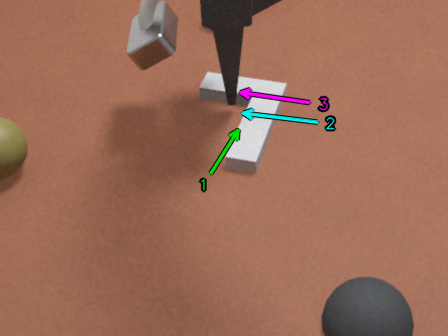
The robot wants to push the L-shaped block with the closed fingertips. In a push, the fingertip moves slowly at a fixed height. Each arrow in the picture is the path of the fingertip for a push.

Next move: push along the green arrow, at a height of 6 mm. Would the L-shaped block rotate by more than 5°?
No
